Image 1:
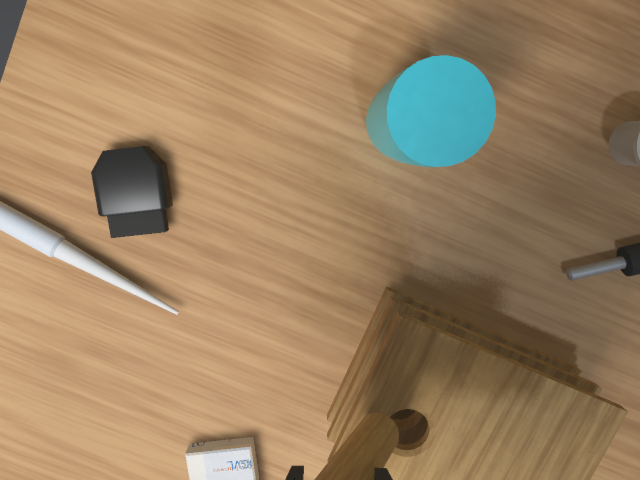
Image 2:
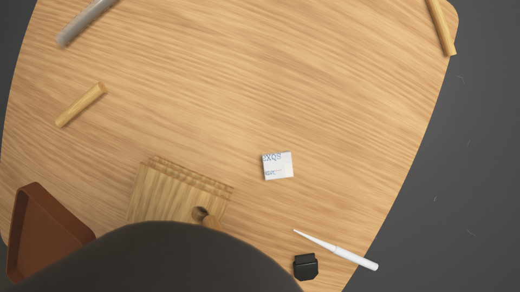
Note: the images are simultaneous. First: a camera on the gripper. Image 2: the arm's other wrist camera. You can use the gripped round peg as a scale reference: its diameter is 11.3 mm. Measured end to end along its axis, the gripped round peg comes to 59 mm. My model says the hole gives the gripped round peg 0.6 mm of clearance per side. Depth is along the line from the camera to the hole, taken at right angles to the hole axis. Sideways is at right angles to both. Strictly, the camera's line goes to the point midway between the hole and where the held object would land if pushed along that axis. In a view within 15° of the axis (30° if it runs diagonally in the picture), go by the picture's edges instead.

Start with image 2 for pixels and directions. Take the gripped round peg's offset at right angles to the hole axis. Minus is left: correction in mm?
-9.0 mm
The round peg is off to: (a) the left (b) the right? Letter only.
b
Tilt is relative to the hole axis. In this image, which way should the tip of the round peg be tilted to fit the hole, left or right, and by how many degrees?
Right, 21 degrees
